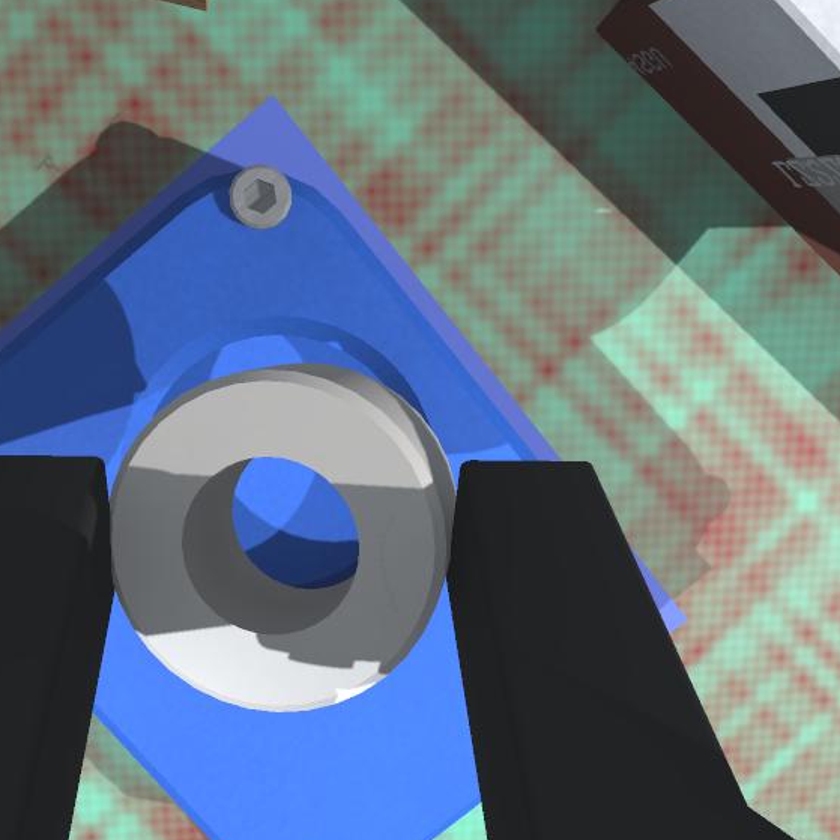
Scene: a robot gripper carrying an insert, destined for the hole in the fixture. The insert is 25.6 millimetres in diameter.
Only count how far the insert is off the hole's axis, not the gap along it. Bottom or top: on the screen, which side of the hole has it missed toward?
top
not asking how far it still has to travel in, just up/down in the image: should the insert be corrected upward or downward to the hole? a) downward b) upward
a
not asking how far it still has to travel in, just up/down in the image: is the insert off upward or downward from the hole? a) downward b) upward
b
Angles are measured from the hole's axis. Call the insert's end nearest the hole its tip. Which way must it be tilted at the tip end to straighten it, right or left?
left
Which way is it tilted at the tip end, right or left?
right
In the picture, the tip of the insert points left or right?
right
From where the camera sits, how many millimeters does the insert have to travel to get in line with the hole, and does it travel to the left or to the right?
2.6 mm, to the left
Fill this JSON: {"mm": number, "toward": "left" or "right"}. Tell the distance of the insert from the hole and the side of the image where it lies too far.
{"mm": 2.6, "toward": "right"}
